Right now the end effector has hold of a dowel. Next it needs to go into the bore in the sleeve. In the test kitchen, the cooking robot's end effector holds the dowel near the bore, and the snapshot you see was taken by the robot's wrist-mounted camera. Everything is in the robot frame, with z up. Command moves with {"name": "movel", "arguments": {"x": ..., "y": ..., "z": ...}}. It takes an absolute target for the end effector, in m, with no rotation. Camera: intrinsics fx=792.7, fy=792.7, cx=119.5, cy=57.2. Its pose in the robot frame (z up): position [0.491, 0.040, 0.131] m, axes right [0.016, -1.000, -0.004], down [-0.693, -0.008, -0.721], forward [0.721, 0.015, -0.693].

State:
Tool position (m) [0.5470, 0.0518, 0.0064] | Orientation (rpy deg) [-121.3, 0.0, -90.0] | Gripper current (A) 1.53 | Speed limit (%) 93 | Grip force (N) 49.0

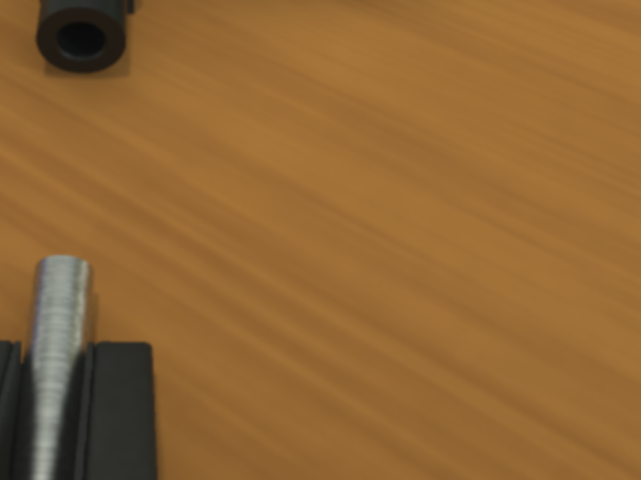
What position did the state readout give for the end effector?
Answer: [0.5470, 0.0518, 0.0064]

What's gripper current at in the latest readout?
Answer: 1.53 A

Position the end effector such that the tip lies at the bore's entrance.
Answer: {"name": "movel", "arguments": {"x": 0.6021, "y": 0.0516, "z": 0.0099}}

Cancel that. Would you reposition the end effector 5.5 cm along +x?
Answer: {"name": "movel", "arguments": {"x": 0.6020, "y": 0.0518, "z": 0.0064}}
